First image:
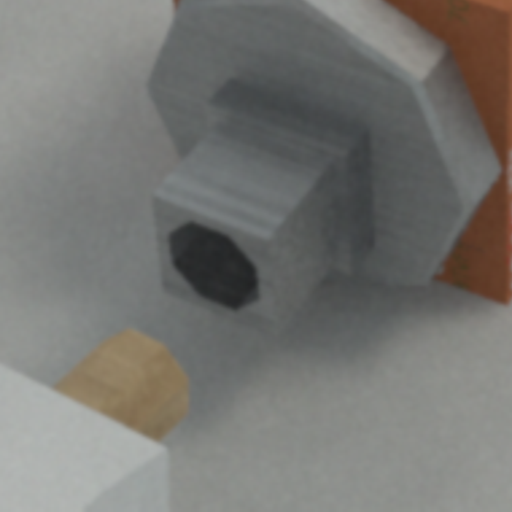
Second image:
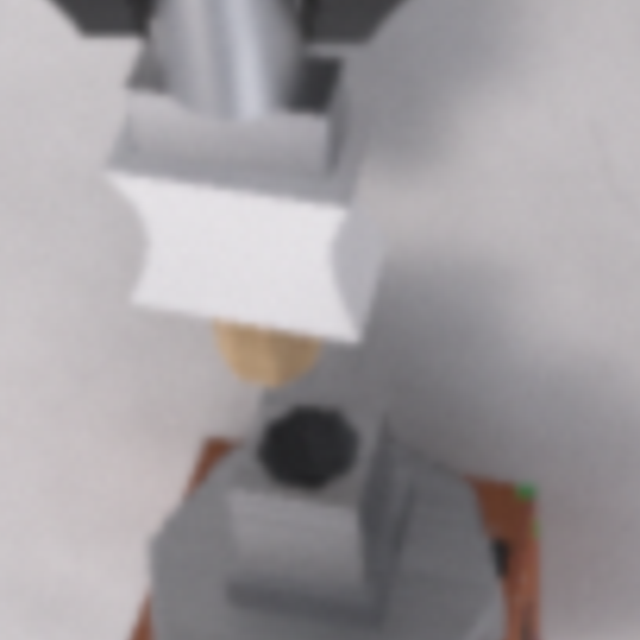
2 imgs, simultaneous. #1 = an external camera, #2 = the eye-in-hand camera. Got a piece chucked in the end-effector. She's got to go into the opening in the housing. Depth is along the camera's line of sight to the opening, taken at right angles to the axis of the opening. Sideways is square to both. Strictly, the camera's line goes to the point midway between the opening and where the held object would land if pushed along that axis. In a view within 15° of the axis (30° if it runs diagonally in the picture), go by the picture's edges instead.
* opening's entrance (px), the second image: (308, 446)
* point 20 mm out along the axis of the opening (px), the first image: (118, 377)
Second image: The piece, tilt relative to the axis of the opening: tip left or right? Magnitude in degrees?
0°
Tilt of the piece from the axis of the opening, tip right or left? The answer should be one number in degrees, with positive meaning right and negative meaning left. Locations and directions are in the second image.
0
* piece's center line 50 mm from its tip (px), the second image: (229, 43)
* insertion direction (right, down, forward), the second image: [0.10, 0.82, 0.56]
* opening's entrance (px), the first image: (213, 266)
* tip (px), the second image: (271, 344)
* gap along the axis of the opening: 18.1 mm
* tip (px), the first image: (148, 374)
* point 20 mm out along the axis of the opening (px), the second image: (292, 335)
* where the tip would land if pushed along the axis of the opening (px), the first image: (233, 273)
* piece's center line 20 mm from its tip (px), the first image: (34, 481)
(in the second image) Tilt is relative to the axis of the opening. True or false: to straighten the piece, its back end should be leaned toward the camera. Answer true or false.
false
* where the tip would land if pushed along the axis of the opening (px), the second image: (286, 444)
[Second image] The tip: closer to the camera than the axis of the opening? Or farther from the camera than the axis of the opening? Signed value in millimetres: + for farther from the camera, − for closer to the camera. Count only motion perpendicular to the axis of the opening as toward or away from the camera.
0.9
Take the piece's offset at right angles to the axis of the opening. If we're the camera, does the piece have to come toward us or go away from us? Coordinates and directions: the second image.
toward us
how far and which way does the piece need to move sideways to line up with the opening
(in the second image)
2.7 mm right
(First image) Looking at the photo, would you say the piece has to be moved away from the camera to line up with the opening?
Yes
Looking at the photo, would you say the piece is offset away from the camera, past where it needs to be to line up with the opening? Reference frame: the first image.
No
